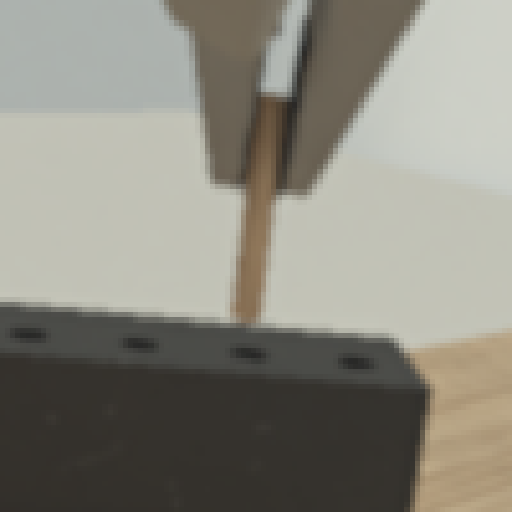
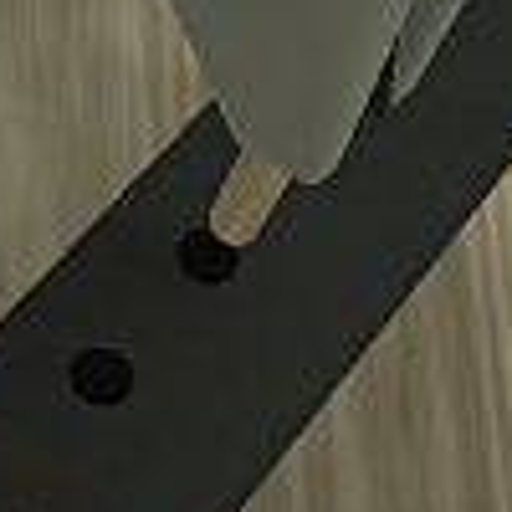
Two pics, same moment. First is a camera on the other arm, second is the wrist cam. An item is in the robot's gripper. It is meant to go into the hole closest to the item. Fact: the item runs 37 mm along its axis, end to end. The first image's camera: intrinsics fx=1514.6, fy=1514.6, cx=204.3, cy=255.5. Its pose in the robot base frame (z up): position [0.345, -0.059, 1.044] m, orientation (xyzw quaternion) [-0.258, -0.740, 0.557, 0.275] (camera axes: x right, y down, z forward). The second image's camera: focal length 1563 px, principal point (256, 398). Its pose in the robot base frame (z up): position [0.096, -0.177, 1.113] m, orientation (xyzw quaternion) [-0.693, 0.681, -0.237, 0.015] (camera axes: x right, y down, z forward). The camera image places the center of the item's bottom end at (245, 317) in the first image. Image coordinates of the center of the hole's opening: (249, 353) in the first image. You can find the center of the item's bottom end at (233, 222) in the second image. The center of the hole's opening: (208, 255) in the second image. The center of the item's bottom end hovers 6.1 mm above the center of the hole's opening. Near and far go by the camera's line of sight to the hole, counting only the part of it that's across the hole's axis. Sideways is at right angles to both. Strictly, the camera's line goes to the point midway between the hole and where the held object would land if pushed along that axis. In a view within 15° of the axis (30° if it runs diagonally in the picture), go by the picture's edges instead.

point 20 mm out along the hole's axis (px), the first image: (264, 236)
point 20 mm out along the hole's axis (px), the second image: (268, 163)
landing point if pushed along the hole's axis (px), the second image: (216, 248)
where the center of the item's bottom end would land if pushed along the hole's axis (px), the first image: (241, 352)
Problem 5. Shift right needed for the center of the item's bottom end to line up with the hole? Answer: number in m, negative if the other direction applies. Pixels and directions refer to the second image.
-0.0003
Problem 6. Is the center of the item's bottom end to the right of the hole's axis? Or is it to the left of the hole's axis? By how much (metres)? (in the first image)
left, 0.0013 m
